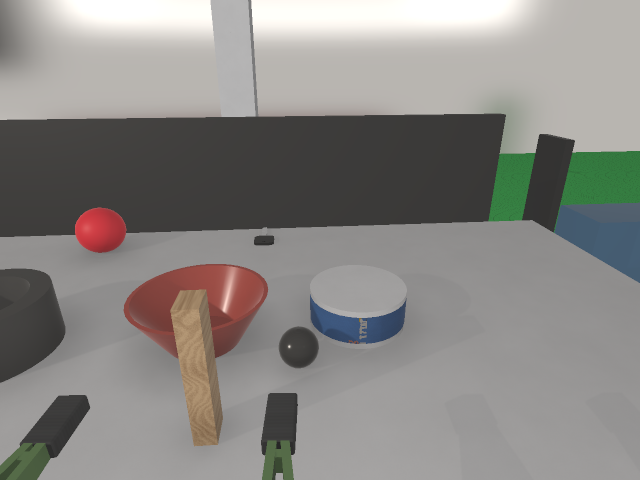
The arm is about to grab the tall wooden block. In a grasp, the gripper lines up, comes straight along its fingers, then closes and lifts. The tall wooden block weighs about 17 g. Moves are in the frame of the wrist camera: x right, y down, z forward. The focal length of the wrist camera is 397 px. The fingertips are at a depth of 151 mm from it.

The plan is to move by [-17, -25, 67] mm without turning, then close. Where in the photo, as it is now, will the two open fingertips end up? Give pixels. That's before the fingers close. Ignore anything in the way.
[129, 305] and [253, 304]

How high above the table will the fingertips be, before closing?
91 mm

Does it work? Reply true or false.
true

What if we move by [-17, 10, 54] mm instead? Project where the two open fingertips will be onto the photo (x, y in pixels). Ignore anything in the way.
[116, 377] and [248, 376]

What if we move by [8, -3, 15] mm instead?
[129, 380] and [292, 378]
